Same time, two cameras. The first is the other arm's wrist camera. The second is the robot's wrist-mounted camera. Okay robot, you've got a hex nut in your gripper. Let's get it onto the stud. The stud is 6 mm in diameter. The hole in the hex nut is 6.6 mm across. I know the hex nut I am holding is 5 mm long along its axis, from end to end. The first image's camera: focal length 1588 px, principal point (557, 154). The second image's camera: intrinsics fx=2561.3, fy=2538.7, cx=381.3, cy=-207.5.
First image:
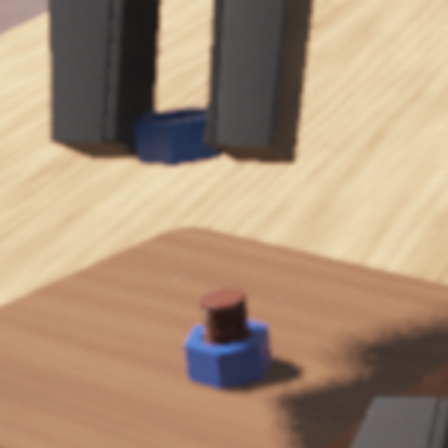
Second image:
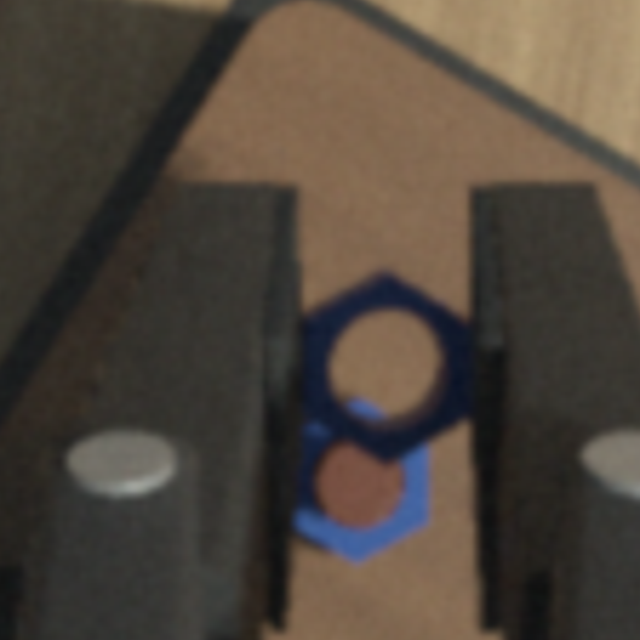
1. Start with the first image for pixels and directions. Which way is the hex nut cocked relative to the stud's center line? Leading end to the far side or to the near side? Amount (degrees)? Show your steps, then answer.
If it were straight, the hex nut would be seen about 72° from end-on
It's seen about 79° from end-on
Its rear end leans 79 - 72 = 7° to the far side, so its leading end points to the near side
Answer: near side, 7°
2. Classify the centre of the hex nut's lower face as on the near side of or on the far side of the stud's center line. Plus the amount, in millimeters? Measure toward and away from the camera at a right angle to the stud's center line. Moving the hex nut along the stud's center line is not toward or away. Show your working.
Leading end at (186, 157), stud at (222, 296)
Gap along the axis ≈ 21.5 mm
Pushed straight on, it lands at (204, 324)
Its miss has a component of 25.2 px to the near side
Scale that way ≈ 3.23 px/mm
Offset = 25.2 / 3.23 = 7.8 mm
Answer: near side, 7.8 mm
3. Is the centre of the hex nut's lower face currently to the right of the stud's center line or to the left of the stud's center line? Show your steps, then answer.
Leading end at (186, 157), stud at (222, 296)
Gap along the axis ≈ 21.5 mm
Pushed straight on, it lands at (204, 324)
Its miss has a component of 20.9 px left
Scale that way ≈ 8.27 px/mm
Offset = 20.9 / 8.27 = 2.5 mm
Answer: left
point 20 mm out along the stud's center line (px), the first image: (206, 146)
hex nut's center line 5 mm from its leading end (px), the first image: (180, 115)
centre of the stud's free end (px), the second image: (360, 484)
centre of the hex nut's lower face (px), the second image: (381, 360)
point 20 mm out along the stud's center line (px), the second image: (372, 500)
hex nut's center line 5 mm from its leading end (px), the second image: (389, 369)
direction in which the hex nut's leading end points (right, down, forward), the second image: [-0.09, 0.11, 0.99]
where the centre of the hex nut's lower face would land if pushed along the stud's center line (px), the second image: (367, 359)
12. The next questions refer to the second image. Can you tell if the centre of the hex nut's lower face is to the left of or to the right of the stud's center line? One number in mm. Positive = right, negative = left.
0.5
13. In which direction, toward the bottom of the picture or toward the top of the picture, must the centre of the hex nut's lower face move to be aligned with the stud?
down
